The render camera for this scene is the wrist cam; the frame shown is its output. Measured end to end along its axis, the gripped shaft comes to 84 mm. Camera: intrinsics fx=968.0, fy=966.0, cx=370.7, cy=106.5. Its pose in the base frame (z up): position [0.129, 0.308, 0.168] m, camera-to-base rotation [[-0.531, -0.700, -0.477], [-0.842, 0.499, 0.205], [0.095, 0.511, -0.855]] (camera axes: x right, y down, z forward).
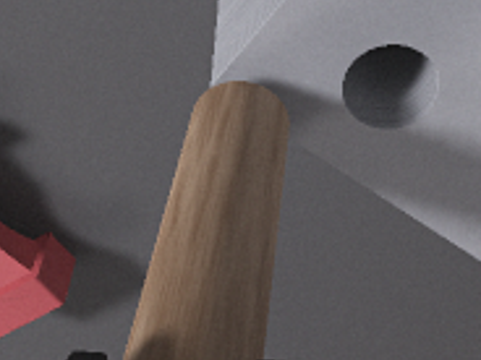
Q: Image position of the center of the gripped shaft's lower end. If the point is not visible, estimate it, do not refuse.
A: (242, 116)
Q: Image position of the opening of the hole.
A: (390, 87)
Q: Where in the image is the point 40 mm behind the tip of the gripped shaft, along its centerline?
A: (207, 293)
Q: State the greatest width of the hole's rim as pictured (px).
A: 98 px
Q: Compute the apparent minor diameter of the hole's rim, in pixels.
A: 84 px
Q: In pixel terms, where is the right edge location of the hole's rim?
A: (439, 83)
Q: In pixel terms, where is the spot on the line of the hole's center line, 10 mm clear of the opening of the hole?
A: (398, 121)
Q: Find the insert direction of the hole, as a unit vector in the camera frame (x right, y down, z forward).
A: [-0.09, -0.51, 0.85]
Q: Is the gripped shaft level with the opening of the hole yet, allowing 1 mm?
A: yes
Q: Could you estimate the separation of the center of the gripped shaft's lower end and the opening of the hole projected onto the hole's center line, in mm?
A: 1 mm
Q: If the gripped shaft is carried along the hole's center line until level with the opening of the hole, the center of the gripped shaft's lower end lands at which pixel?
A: (242, 113)
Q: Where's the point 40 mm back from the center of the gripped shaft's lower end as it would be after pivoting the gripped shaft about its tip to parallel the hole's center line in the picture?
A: (235, 291)
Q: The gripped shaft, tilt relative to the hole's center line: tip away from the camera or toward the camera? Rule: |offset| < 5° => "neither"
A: neither
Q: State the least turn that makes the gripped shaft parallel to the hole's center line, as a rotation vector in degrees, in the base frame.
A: [4, -2, 0]
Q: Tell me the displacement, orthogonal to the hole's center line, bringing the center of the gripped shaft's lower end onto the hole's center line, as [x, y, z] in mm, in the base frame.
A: [-9.5, -21.2, 0.0]
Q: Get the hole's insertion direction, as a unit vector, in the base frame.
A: [0.00, 0.00, -1.00]
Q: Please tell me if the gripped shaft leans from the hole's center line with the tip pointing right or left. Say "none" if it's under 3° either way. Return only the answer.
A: right
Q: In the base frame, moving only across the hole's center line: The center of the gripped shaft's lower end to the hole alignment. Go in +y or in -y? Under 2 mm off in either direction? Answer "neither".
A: -y
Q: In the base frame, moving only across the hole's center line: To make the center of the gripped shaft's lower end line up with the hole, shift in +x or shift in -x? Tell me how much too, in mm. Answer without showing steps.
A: -x, 9 mm
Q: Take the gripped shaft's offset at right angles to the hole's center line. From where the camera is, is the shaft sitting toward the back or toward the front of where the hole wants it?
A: back
